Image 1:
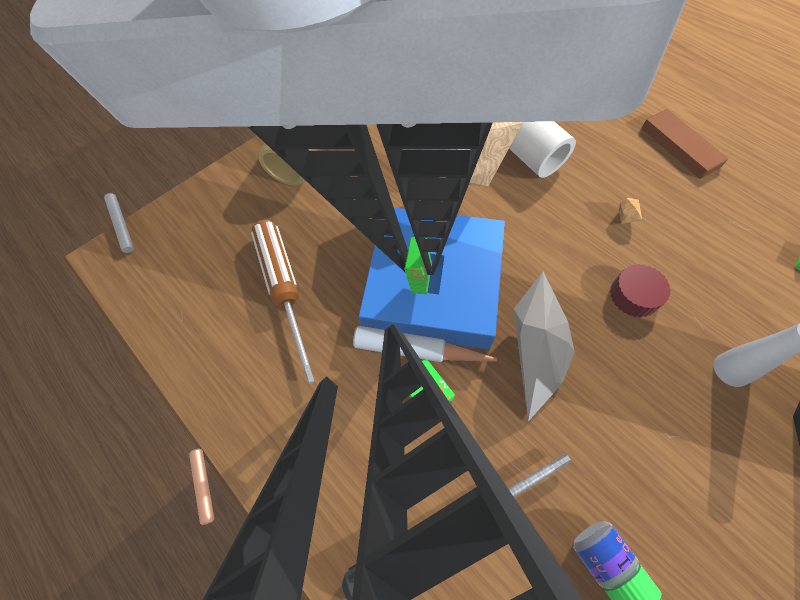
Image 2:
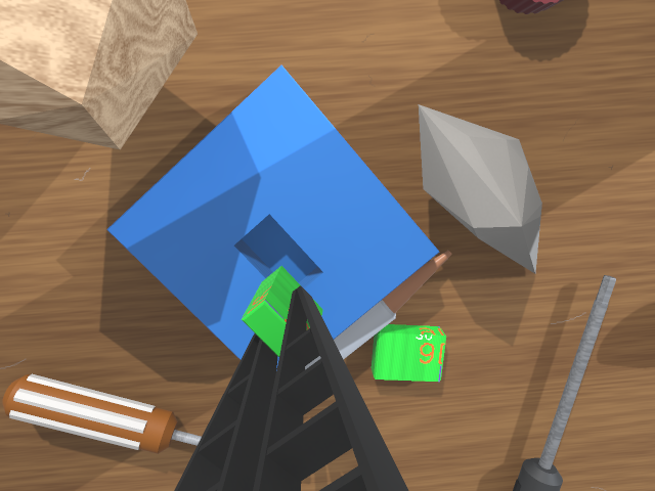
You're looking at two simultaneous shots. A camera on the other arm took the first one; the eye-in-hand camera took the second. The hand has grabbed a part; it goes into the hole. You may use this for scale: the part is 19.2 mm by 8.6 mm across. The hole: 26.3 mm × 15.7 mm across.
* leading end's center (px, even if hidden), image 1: (422, 279)
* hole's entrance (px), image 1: (428, 272)
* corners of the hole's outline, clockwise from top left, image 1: (418, 252), (444, 255), (438, 294), (411, 290)
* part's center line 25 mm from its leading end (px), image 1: (416, 254)
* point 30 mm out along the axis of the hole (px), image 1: (430, 244)
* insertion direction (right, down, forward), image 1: [0.02, 0.44, 0.90]
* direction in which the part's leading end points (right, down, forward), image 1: [0.16, 0.47, 0.87]
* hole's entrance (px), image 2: (279, 259)
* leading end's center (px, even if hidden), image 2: (292, 294)
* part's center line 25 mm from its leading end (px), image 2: (278, 334)
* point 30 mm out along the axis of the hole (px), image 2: (271, 288)
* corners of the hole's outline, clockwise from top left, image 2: (233, 245), (269, 213), (323, 272), (288, 302)
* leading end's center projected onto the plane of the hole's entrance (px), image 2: (293, 285)
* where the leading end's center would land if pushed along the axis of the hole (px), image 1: (421, 287)
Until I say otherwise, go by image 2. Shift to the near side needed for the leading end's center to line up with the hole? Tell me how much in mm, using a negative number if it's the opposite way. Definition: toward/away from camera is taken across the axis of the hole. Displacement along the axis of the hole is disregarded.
+8.1
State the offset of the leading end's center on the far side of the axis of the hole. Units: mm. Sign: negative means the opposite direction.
+8.1
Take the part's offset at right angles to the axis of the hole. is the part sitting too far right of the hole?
yes
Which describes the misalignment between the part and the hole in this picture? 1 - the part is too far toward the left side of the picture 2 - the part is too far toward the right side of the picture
2
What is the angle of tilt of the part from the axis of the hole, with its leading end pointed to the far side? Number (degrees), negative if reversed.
-6
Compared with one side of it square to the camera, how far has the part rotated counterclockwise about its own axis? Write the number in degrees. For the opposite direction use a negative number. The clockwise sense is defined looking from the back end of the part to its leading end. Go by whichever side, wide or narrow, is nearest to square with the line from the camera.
-29
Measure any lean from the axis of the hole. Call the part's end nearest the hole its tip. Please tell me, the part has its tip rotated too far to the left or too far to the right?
Too far to the right.
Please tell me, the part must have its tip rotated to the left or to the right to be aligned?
To the left.
